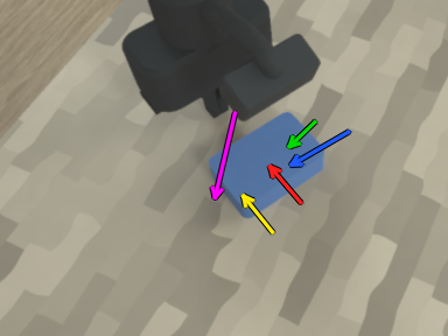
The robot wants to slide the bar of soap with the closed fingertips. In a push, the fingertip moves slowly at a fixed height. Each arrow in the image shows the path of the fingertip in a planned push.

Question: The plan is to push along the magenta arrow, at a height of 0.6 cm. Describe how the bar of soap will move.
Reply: It slides, and turns counterclockwise by about 30° (seen from above).
